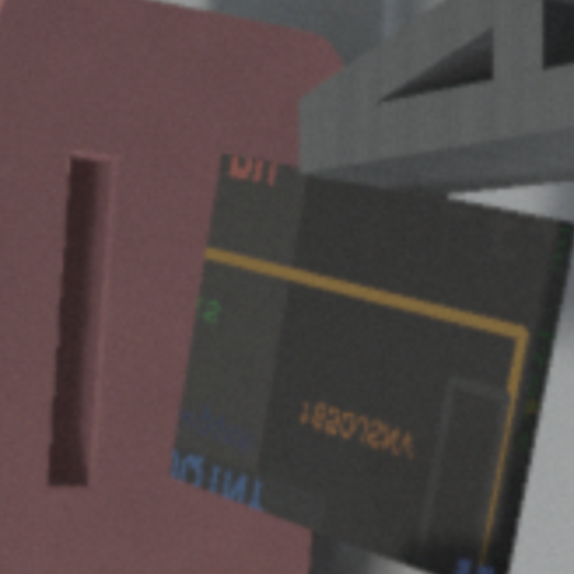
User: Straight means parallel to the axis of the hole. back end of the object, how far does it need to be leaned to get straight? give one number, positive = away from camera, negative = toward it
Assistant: -2°
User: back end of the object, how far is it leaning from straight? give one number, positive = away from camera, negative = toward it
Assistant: +2°
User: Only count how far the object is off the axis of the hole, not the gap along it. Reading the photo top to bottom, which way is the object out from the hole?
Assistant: Toward the top
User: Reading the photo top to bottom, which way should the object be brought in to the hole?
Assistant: Toward the bottom
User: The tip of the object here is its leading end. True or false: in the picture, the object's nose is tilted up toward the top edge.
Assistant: True
